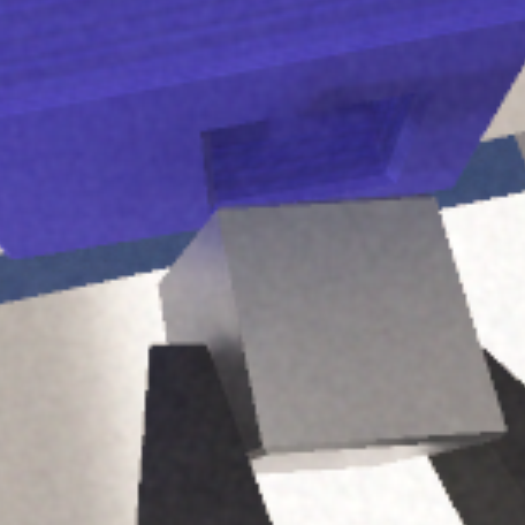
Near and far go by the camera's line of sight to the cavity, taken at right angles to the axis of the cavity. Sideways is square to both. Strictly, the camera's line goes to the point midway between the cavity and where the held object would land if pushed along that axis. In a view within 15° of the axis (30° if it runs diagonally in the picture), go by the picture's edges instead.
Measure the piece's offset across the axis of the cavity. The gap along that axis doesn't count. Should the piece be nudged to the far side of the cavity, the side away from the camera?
Yes

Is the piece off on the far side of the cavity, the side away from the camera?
No

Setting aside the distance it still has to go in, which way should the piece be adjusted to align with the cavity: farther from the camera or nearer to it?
Farther

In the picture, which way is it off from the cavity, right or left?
left

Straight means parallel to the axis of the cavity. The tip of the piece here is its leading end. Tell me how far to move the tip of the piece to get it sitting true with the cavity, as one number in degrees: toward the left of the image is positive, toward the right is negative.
2.2°

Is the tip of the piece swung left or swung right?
It's swung right.

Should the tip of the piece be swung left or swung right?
It should be swung left.
